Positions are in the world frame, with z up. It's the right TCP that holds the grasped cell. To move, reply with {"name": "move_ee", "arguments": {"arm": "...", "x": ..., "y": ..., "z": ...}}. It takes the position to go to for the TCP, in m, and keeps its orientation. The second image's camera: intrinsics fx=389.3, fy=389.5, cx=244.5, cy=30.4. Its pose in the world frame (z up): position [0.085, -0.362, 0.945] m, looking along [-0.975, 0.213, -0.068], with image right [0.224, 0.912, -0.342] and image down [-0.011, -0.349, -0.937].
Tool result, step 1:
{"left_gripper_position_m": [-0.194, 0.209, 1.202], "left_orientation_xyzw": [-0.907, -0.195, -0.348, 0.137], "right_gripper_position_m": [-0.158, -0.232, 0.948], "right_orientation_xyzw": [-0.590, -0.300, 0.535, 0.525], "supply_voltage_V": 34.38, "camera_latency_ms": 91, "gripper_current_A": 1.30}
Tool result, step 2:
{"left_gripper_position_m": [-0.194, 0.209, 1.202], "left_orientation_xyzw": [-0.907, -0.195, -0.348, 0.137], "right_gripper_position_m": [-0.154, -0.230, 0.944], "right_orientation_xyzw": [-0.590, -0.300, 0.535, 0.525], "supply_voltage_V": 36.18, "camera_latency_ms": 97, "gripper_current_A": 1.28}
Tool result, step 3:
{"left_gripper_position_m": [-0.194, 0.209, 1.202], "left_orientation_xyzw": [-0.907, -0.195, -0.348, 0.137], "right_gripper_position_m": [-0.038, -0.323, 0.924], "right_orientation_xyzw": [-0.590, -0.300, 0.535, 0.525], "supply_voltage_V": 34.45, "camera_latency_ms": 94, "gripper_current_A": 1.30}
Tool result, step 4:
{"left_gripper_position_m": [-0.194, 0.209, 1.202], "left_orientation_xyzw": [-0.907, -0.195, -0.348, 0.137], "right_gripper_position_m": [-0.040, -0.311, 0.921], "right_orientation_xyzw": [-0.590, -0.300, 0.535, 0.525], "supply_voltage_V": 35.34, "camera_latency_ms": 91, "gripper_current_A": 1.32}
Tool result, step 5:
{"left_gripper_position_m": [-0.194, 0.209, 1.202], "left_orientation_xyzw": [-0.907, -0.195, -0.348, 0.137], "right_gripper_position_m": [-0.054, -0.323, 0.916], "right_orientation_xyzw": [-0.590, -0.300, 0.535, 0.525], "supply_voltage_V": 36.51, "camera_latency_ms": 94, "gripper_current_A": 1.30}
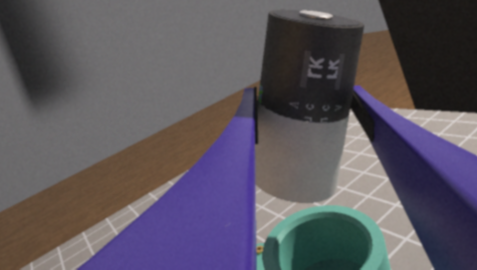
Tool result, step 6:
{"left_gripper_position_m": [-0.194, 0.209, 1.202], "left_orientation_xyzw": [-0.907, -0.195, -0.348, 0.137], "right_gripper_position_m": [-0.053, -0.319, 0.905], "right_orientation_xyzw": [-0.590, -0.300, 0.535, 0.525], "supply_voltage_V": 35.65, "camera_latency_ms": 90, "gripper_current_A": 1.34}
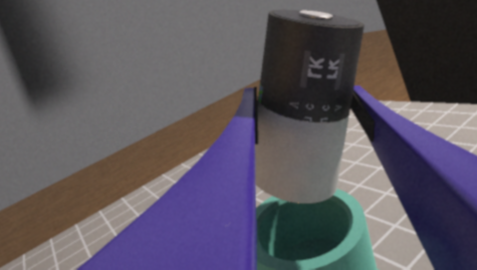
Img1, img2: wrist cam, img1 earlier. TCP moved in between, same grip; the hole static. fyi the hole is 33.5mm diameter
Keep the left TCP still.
{"name": "move_ee", "arguments": {"arm": "left", "x": -0.194, "y": 0.209, "z": 1.202}}
